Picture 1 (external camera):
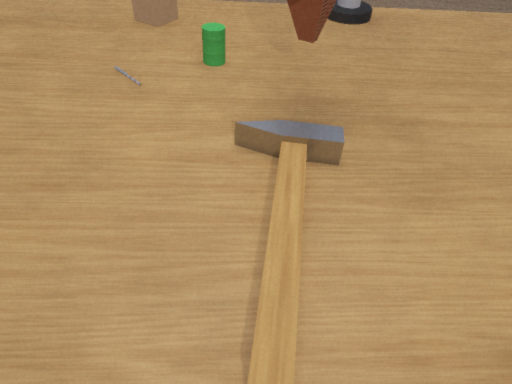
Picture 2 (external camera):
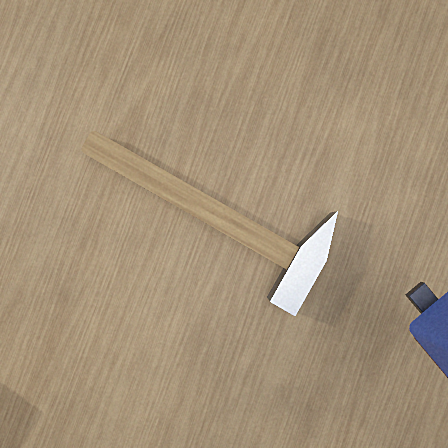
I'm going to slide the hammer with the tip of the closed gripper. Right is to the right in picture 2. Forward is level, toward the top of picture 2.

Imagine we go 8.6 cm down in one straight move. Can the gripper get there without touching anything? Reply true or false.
false
